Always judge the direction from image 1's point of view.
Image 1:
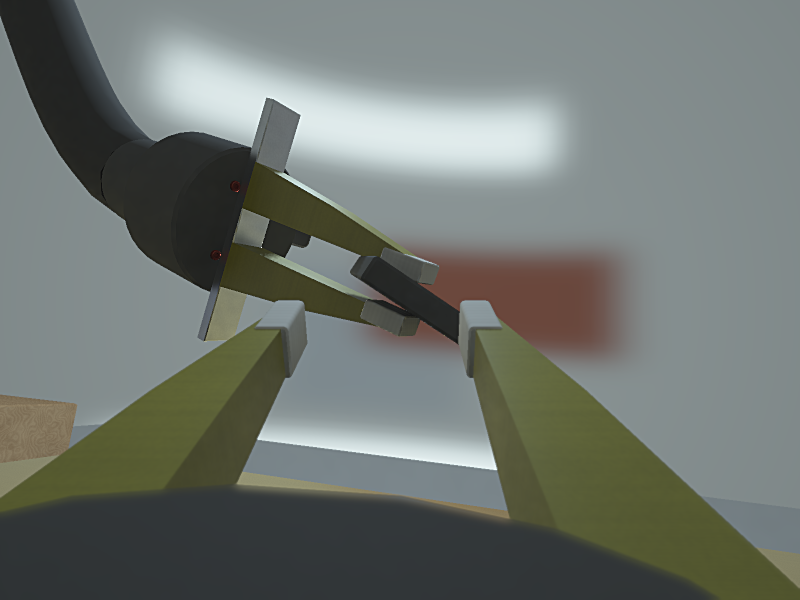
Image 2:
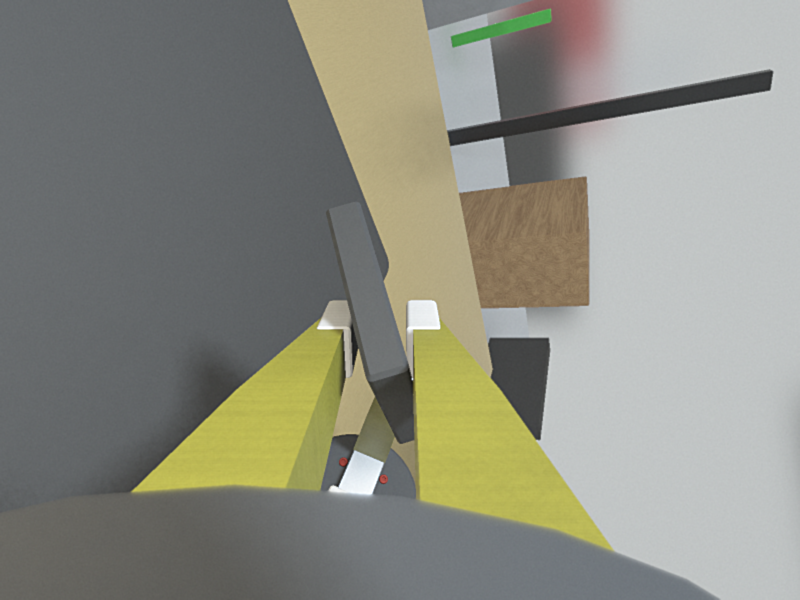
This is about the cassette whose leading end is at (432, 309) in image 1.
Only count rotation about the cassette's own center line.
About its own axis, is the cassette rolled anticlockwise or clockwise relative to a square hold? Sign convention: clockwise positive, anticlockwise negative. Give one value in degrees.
15
